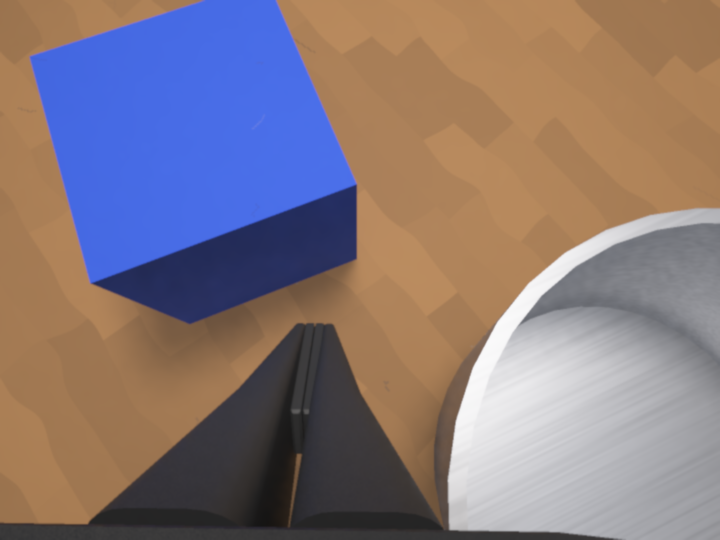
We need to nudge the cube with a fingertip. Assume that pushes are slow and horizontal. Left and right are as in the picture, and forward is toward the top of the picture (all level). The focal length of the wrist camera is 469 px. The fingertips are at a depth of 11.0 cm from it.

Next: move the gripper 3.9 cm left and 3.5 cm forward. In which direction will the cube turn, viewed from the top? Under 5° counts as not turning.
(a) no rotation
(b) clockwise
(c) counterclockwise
b

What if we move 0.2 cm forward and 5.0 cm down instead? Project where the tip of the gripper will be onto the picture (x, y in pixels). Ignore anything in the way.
(328, 350)

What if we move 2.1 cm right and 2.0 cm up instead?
(417, 331)

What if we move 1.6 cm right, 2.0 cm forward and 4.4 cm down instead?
(375, 296)

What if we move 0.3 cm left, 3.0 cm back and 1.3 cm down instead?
(306, 471)

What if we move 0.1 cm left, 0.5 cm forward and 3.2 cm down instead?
(320, 337)

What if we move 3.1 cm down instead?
(325, 353)

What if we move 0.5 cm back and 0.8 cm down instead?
(318, 365)
